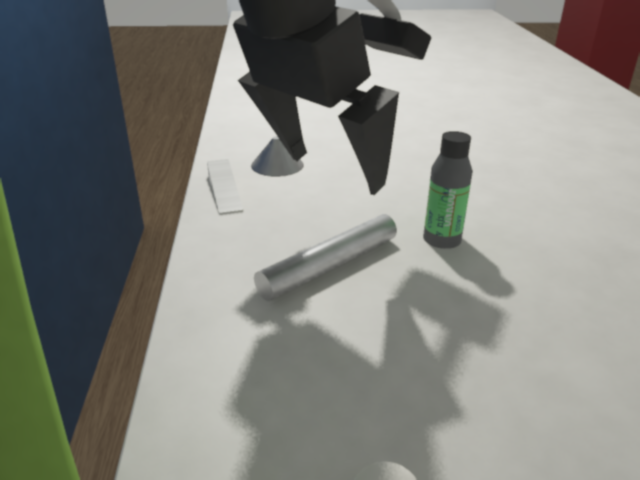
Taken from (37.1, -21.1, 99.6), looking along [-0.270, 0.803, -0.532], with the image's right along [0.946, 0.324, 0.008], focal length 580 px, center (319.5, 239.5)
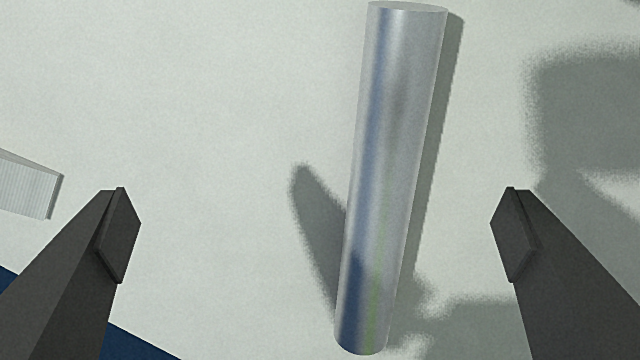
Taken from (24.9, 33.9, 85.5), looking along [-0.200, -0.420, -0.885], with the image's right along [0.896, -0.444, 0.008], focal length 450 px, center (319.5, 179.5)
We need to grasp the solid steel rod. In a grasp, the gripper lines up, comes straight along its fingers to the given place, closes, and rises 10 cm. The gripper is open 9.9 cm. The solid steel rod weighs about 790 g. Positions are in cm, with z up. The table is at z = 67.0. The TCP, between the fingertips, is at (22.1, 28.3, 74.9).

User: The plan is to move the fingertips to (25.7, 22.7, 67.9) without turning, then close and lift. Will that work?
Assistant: Yes

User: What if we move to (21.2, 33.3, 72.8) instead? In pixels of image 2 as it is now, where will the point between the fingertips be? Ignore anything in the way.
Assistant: (202, 35)

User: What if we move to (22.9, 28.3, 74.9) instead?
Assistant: (343, 193)
